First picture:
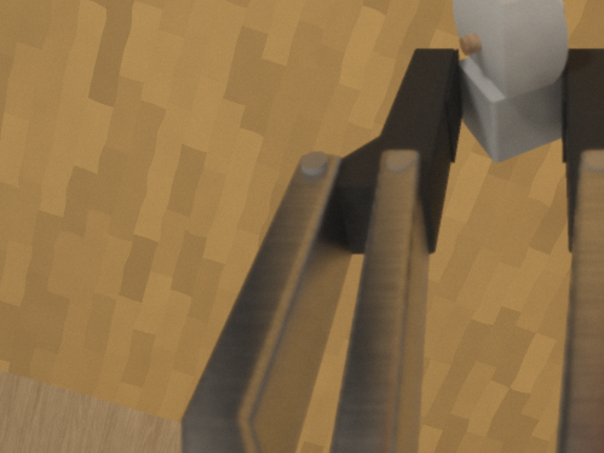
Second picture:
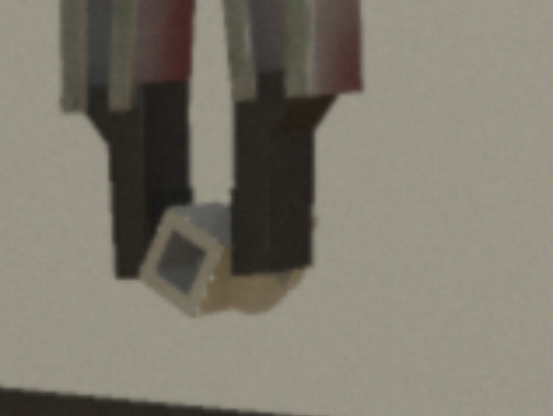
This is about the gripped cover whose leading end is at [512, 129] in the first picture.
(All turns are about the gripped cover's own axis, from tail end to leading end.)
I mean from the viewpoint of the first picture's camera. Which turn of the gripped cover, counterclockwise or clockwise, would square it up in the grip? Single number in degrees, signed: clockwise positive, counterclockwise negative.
30.4
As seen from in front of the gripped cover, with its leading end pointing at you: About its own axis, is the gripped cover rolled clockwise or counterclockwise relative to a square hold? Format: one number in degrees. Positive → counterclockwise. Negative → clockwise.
-30.4
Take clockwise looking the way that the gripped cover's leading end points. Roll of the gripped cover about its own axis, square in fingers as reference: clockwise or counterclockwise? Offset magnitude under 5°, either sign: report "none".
Counterclockwise
